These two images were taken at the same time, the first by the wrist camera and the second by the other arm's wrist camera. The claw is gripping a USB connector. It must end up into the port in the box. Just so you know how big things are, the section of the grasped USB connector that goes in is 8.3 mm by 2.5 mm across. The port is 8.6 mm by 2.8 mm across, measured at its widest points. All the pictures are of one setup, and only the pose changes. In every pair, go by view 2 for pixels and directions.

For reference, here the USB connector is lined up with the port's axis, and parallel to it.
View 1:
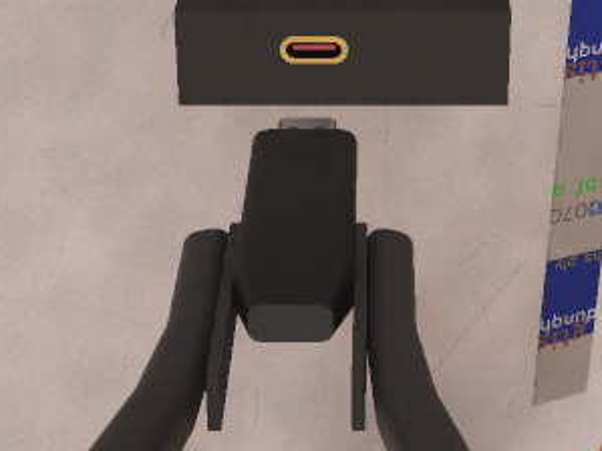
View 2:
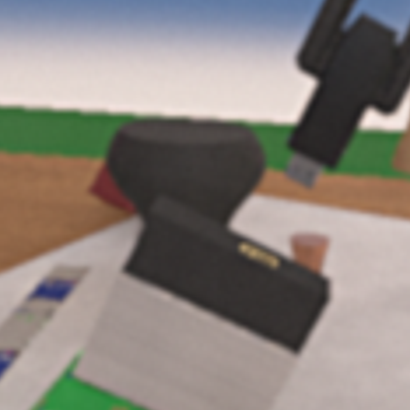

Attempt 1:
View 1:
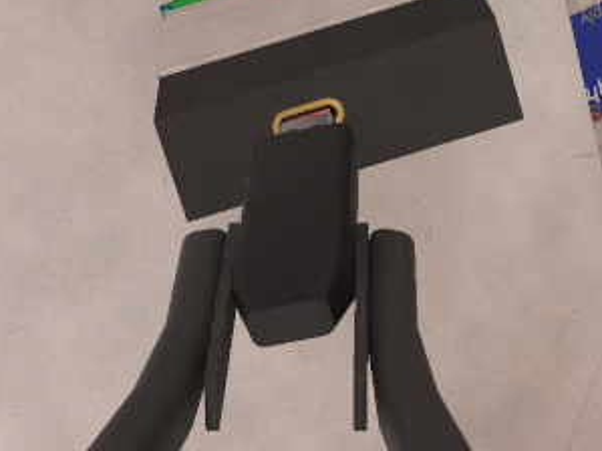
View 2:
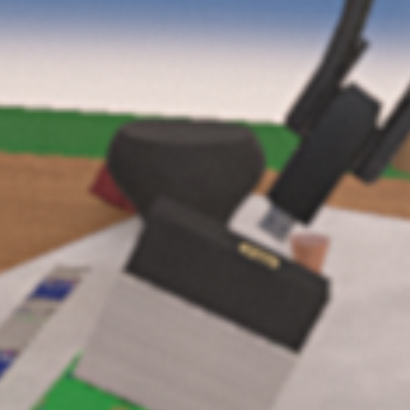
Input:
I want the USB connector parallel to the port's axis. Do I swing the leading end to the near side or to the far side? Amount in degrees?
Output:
8° to the far side
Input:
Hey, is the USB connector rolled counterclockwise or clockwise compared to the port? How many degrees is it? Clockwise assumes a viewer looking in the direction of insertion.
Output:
2° clockwise
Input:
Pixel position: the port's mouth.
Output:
[259, 255]
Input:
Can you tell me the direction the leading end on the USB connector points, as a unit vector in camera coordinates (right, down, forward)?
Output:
[-0.57, 0.79, 0.22]

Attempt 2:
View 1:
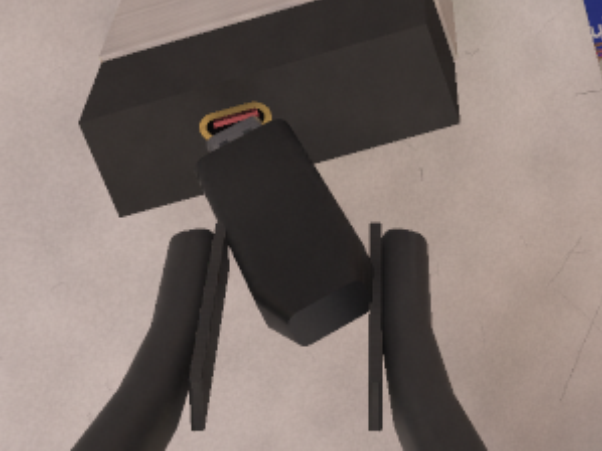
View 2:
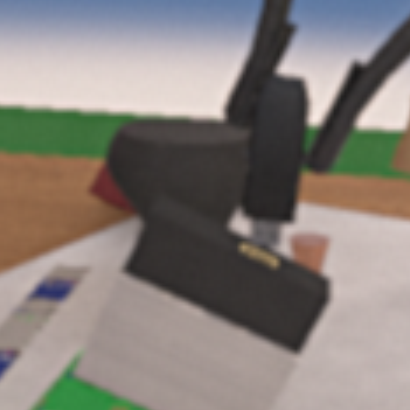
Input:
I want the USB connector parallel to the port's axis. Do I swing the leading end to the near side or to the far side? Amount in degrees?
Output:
4° to the far side
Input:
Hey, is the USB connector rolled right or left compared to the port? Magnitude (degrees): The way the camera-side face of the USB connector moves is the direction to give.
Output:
3° right
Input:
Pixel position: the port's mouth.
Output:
[259, 255]
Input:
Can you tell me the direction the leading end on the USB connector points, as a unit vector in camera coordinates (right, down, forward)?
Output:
[-0.13, 0.94, 0.31]
